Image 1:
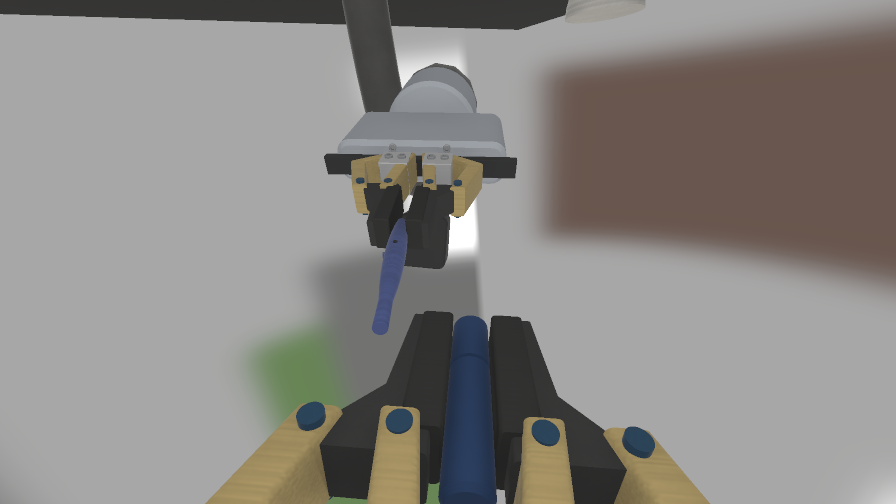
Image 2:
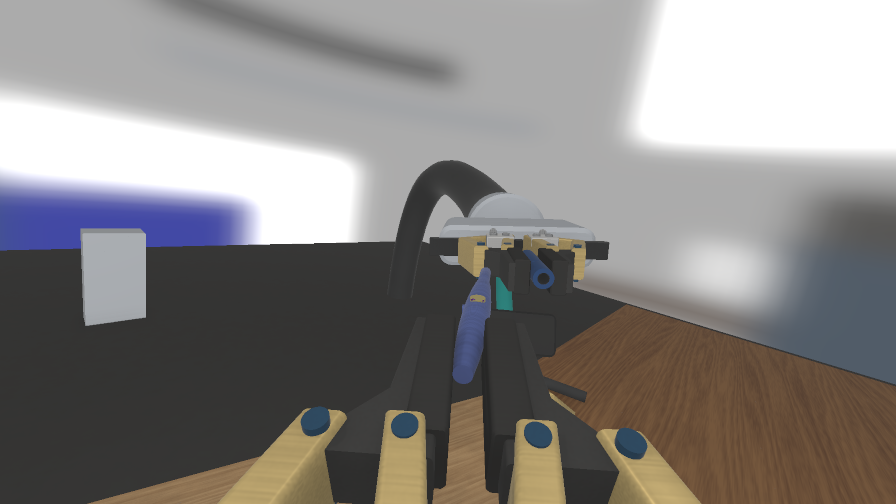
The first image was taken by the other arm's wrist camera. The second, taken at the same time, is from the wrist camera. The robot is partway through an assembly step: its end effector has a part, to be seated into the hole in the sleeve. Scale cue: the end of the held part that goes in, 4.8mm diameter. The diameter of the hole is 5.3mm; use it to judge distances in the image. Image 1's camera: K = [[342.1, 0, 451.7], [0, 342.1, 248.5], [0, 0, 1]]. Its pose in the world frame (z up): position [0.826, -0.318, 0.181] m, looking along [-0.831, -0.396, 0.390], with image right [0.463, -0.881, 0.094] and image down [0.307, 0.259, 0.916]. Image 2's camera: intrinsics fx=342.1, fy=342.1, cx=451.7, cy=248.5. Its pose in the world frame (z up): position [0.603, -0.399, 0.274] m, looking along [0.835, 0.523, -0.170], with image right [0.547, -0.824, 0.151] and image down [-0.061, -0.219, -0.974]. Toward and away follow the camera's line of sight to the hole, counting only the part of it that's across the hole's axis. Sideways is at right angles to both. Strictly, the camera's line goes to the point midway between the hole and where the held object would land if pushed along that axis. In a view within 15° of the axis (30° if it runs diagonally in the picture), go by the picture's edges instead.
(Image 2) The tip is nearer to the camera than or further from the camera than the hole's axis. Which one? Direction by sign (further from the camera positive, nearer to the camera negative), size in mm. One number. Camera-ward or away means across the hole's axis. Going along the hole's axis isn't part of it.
-15

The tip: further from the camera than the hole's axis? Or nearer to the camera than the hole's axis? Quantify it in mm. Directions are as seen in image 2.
Nearer, 15 mm
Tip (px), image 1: [379, 328]
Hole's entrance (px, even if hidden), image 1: [470, 329]
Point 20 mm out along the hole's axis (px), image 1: [471, 292]
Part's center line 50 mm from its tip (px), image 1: [395, 251]
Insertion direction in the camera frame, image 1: [-0.06, 0.42, -0.91]
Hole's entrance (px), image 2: [543, 278]
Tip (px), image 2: [485, 272]
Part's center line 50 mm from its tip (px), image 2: [475, 316]
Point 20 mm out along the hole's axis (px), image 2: [554, 292]
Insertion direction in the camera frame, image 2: [0.04, -0.19, 0.98]
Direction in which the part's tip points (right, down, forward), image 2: [0.16, -0.21, 0.96]
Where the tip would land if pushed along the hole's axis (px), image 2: [485, 271]
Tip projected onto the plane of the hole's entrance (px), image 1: [379, 330]
